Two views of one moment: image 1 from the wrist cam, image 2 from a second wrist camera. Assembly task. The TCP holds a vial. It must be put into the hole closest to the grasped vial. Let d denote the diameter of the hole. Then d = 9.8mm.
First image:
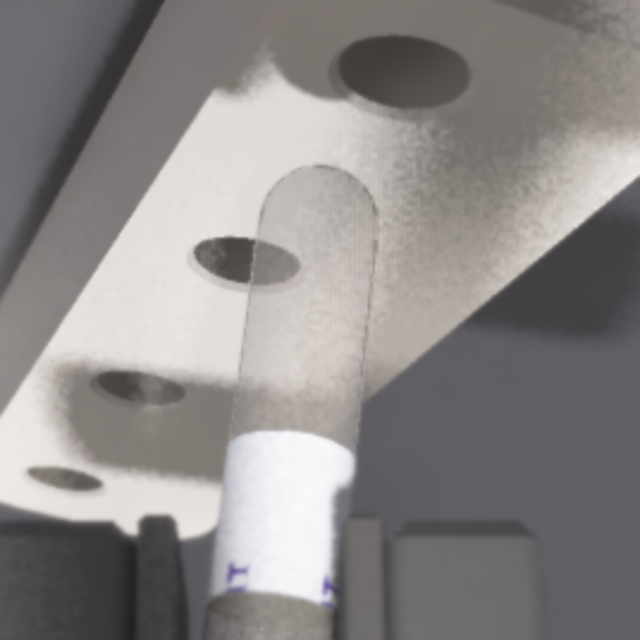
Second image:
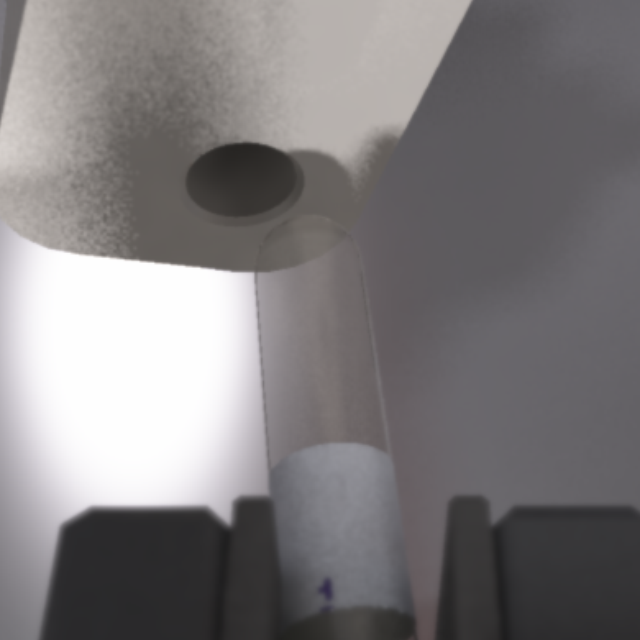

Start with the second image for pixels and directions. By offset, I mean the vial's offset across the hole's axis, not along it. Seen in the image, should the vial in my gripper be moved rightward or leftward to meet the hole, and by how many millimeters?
Leftward, 4.8 mm
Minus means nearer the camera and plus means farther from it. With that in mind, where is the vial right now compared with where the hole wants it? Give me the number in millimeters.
-2.0 mm
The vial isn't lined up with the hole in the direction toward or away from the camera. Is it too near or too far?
Too near
